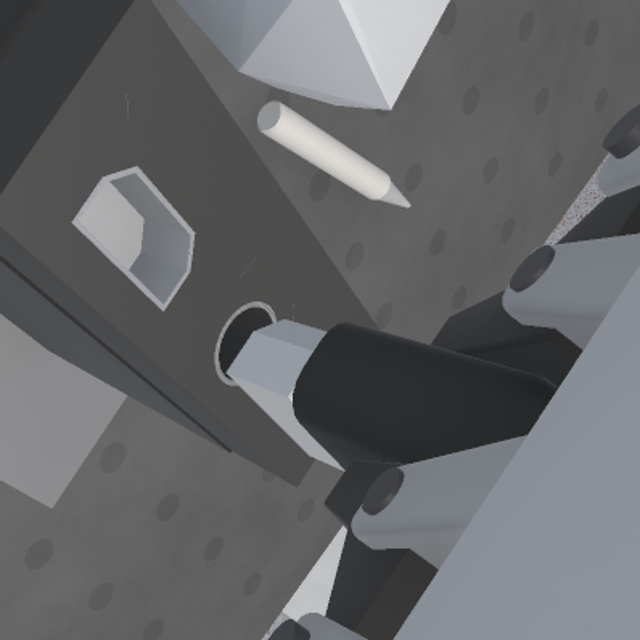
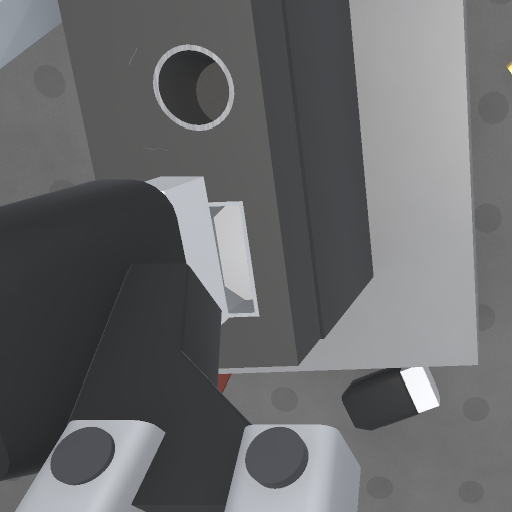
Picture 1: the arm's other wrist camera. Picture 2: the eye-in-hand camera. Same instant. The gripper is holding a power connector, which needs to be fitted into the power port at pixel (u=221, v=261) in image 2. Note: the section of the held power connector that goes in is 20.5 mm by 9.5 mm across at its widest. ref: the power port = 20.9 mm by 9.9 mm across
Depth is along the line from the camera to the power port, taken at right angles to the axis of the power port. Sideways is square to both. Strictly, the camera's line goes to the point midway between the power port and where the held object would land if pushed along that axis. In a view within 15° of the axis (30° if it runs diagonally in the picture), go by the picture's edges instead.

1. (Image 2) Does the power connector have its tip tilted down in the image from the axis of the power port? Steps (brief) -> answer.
Tip at [184, 249]
30 mm back along its center line: [17, 345]
If it were straight, that would be at [18, 310]
The difference has a component of 32.6 px down in the image
At about 11.59 px/mm, that's 32.6 / 11.59 = 2.8 mm
Its rear end leans asin(2.8 / 30) = 5° that way, so its tip points up in the image
Answer: No
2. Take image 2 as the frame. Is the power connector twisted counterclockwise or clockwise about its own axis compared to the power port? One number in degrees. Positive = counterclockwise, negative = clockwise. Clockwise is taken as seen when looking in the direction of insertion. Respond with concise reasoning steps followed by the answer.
Across its tip, its midline runs from [169, 175] to [197, 316]
Matched to the power port, that would run from [166, 175] to [200, 316]
So it's rolled about 2° clockwise
Answer: -2
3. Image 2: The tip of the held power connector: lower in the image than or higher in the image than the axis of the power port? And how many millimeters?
Higher, 3.9 mm
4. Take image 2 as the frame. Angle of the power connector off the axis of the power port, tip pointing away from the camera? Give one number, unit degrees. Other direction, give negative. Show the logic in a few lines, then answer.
Tip at [184, 249]
30 mm back along its center line: [17, 345]
If it were straight, that would be at [18, 310]
The difference has a component of 22.4 px away from the camera
At about 10.12 px/mm, that's 22.4 / 10.12 = 2.2 mm
Its rear end leans asin(2.2 / 30) = 4° that way, so its tip points toward the camera
Answer: -4
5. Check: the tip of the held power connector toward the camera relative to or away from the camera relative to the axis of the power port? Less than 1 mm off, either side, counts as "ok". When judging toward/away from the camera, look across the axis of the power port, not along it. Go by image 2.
Toward
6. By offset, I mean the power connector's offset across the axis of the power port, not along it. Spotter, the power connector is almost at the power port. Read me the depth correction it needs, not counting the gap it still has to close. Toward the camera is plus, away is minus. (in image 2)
-10.3 mm
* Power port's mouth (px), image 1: [144, 235]
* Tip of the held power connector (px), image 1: [290, 383]
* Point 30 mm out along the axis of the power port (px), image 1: [314, 300]
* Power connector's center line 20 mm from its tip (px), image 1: [428, 435]
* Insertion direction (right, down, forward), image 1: [-0.65, -0.39, 0.65]
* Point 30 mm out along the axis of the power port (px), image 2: [128, 304]
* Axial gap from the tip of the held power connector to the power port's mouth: 28.5 mm
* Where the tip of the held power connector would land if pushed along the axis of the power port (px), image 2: [259, 222]
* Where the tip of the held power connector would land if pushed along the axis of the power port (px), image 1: [138, 312]
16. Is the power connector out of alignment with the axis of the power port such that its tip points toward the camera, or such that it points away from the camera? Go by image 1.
Away
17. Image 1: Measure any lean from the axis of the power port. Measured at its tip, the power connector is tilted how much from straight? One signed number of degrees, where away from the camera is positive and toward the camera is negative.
+6°
